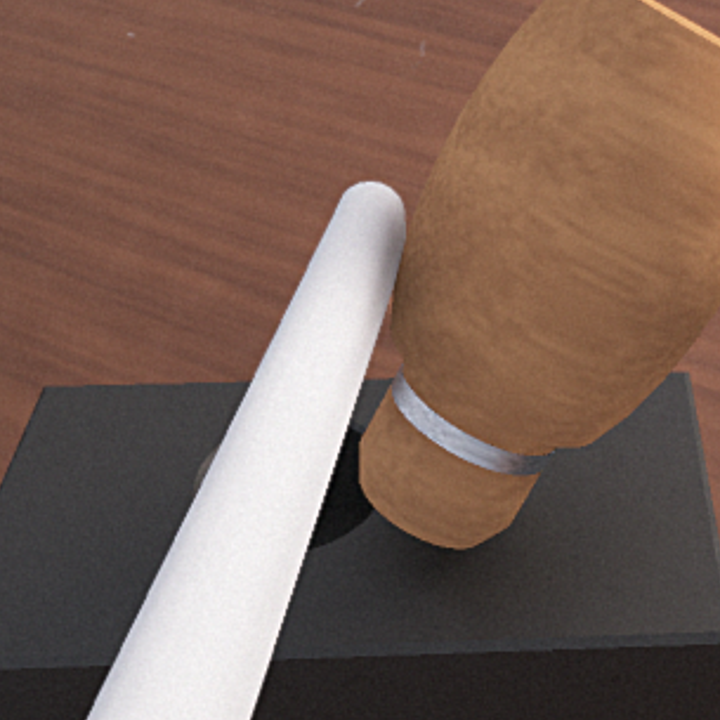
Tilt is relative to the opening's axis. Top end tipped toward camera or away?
away
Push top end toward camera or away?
toward
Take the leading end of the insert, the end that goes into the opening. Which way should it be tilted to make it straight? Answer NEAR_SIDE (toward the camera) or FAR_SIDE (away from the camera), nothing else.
FAR_SIDE
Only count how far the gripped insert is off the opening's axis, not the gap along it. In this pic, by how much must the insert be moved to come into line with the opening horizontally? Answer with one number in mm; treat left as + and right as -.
+13.4 mm
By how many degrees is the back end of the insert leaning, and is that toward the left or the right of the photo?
32°, toward the right.
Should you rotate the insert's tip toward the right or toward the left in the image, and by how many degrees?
Toward the right, 32°
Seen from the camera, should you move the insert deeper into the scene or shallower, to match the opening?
Deeper
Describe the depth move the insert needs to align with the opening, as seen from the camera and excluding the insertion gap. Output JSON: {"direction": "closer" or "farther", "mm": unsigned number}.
{"direction": "farther", "mm": 10.9}
